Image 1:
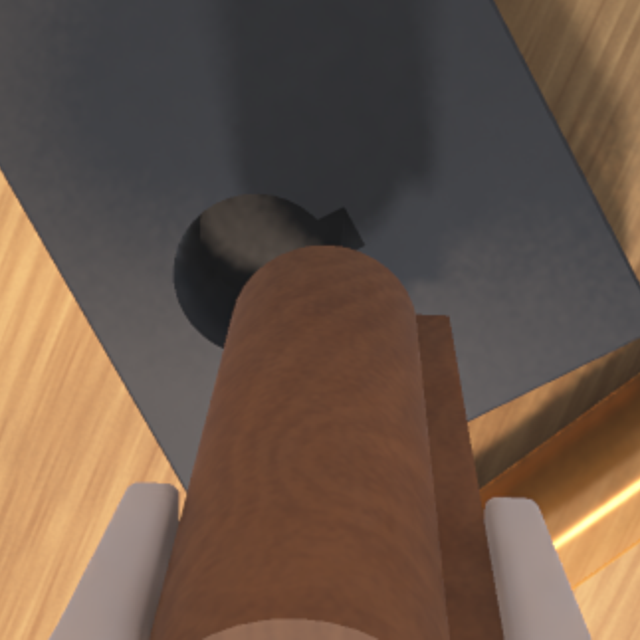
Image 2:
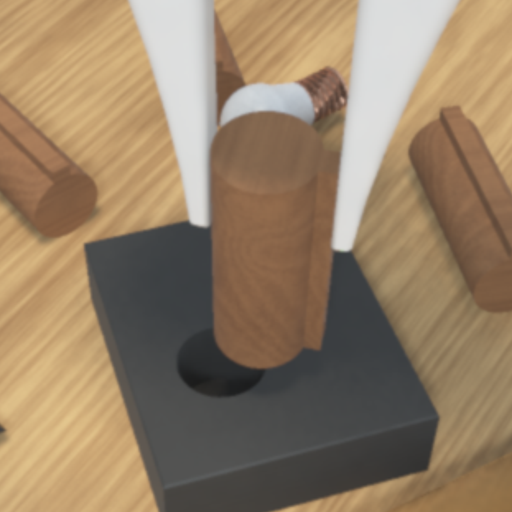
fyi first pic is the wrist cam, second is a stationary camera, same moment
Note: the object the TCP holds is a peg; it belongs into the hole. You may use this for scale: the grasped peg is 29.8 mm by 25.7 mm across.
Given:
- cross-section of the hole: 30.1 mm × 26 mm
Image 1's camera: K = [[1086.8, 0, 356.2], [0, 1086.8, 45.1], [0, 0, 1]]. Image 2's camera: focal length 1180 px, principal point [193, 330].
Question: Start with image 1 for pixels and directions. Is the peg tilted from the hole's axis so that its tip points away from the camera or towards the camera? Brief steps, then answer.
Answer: If it were straight, the peg would be seen about 22° from end-on
It's seen about 27° from end-on
Its rear end leans 27 - 22 = 5° away from the camera, so its tip points towards the camera
So: Towards
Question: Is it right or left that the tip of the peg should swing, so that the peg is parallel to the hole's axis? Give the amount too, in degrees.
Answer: Right, 2°
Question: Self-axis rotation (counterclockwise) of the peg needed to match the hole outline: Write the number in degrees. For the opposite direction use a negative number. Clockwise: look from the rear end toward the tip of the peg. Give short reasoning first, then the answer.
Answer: Across its tip, its midline runs from [216, 328] to [432, 337]
Matched to the hole, that would run from [230, 379] to [420, 285]
So it's rolled about 31° clockwise
So: +31
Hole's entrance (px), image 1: [256, 275]
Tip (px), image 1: [324, 332]
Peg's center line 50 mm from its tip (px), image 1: [305, 588]
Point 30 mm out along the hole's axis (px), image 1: [229, 353]
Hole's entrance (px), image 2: [221, 361]
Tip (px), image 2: [260, 328]
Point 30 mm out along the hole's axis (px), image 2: [220, 290]
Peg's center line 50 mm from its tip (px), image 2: [265, 207]
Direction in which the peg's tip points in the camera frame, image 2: [0.03, 0.57, 0.82]
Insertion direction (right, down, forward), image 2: [0.03, 0.65, 0.76]
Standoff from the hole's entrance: 18.7 mm
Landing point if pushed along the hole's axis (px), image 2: [259, 371]
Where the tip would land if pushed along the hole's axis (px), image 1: [331, 286]
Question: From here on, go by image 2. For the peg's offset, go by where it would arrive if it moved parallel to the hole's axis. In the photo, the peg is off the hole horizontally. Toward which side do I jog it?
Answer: The left side
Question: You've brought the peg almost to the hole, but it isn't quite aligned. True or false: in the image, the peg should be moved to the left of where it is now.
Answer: True
